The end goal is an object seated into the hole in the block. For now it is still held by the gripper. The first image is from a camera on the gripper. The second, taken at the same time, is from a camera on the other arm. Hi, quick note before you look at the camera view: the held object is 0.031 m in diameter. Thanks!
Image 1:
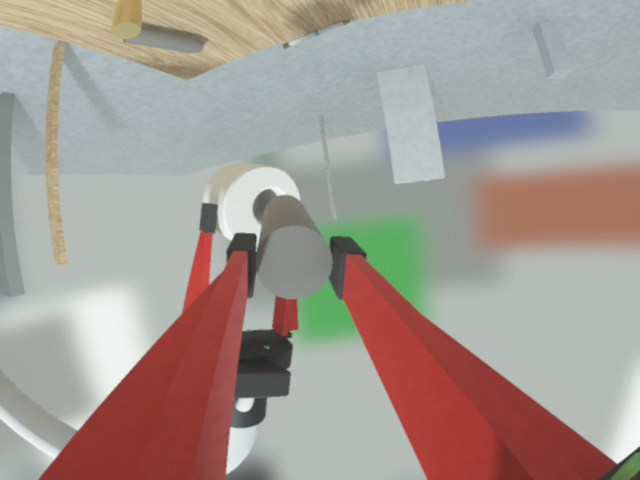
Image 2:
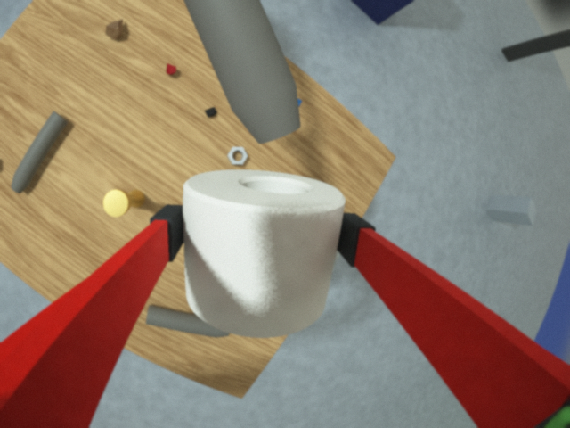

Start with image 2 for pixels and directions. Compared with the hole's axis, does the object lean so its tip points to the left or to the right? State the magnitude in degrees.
28° right
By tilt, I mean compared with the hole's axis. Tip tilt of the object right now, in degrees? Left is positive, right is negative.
-28°
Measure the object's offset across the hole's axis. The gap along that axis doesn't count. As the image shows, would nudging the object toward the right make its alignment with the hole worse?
No
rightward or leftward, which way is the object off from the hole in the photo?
leftward
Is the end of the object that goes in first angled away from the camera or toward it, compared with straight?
away
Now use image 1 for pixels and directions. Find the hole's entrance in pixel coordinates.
[270, 207]
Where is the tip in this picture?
[283, 211]
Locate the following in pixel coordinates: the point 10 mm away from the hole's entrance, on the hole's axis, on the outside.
[276, 209]
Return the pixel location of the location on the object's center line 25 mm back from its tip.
[284, 216]
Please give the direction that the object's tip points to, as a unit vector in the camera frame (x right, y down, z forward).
[-0.14, -0.24, 0.96]
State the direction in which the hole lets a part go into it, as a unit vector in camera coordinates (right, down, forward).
[-0.60, -0.24, 0.77]
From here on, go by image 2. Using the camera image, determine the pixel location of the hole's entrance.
[275, 183]
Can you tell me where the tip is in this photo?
[279, 134]
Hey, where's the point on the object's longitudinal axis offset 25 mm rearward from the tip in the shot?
[258, 84]
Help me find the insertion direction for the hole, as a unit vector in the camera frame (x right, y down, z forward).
[-0.11, 0.95, 0.31]
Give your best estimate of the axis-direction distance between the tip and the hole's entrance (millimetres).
23.4
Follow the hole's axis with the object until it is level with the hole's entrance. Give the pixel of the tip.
[274, 183]
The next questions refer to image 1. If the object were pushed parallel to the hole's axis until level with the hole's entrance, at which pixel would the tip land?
[270, 206]
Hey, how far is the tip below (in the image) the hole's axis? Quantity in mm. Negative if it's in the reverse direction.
0.0
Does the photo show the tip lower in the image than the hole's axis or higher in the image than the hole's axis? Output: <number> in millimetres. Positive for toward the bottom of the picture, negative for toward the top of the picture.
0.0
